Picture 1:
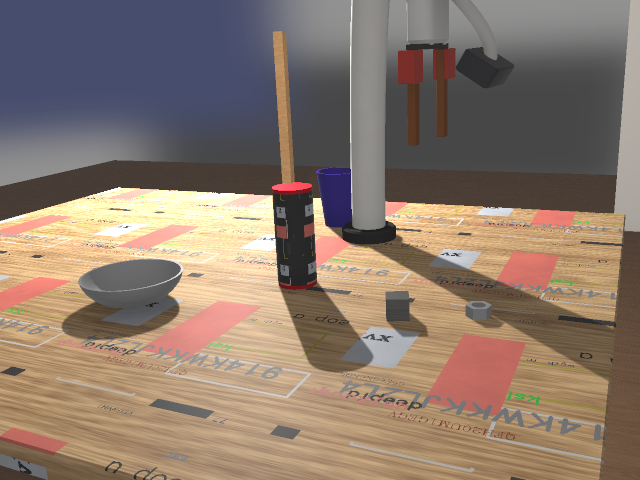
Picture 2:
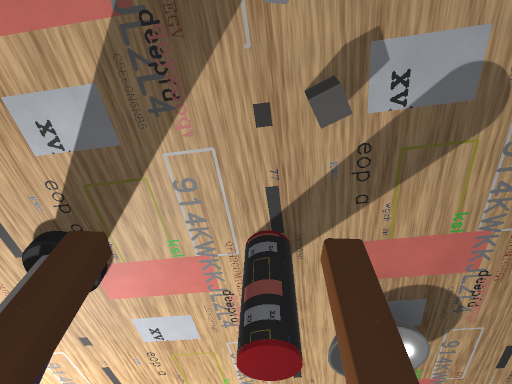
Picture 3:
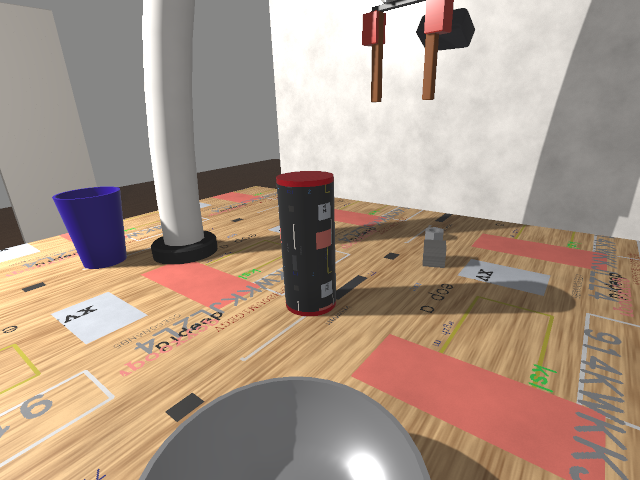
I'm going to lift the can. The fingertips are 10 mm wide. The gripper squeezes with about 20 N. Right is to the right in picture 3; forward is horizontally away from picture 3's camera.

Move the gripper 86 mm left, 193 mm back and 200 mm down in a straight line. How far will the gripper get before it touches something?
About 219 mm
